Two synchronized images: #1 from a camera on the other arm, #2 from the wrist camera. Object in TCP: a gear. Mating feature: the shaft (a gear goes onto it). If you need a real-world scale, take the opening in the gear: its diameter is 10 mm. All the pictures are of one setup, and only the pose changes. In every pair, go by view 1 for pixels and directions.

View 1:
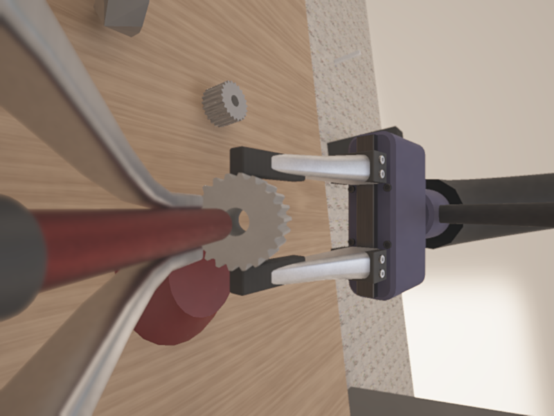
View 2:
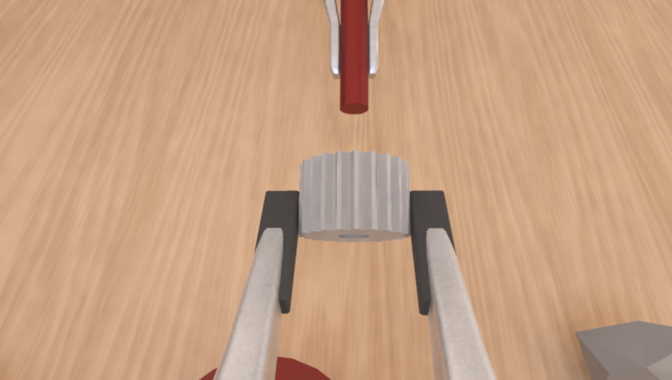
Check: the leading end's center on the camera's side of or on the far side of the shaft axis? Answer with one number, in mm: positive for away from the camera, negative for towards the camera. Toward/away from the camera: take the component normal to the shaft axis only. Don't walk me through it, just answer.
0

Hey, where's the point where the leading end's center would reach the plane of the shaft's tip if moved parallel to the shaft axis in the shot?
(216,224)

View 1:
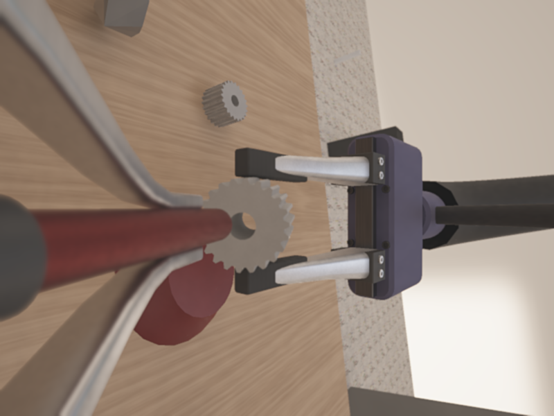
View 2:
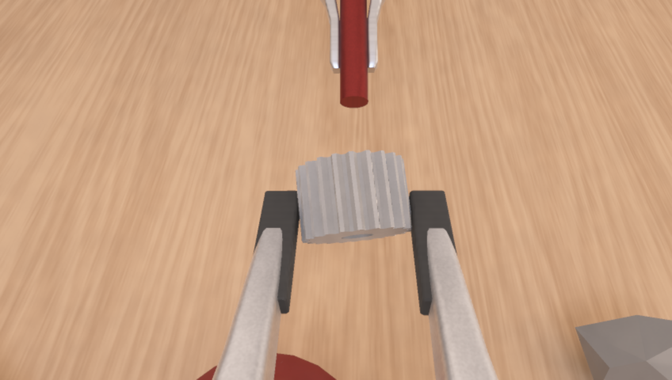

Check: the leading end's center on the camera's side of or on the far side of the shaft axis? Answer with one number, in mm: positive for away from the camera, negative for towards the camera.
-1

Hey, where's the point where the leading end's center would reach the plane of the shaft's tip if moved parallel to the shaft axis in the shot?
(221,230)

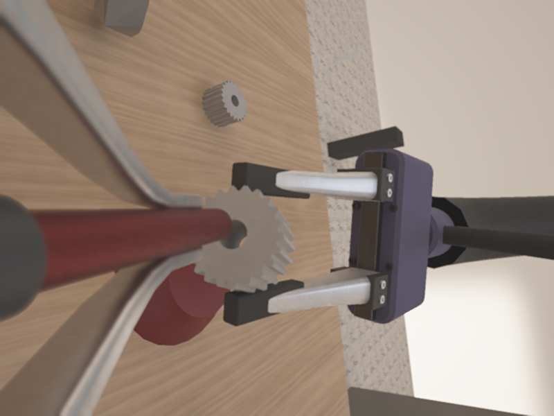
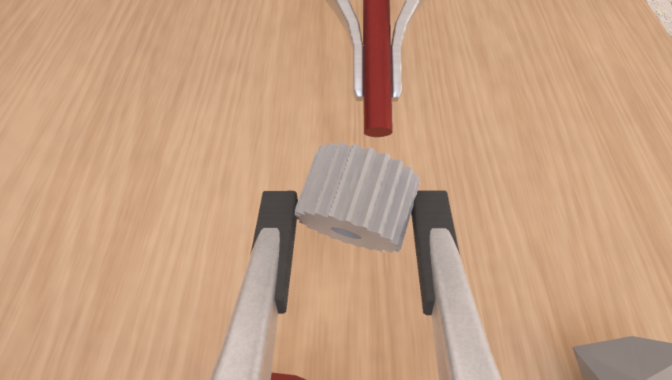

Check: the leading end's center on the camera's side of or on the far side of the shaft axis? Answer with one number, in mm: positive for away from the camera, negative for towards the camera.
0

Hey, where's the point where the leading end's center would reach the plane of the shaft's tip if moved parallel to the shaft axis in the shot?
(220,237)

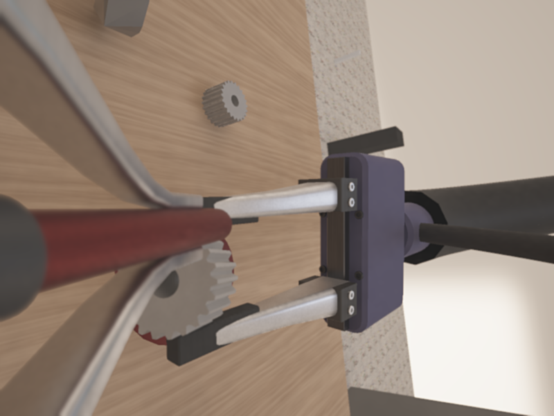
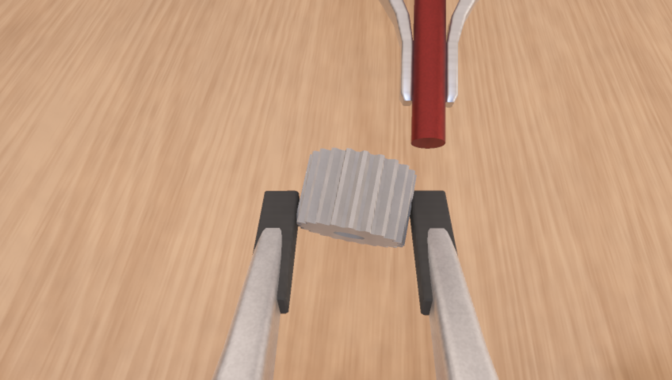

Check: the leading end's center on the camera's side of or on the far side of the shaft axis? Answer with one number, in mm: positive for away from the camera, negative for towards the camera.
22

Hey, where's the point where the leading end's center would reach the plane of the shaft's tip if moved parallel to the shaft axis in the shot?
(159,283)
